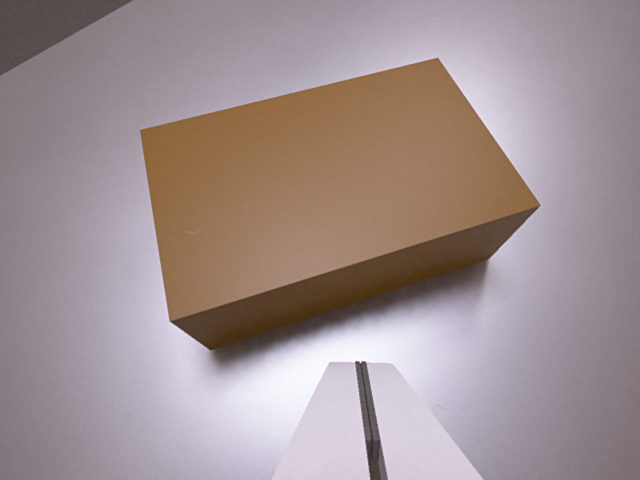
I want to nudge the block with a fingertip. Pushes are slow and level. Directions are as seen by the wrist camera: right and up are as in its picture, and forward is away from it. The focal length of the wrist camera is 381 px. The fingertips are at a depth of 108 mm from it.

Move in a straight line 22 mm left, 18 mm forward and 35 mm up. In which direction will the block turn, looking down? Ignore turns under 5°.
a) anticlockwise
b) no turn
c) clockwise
c
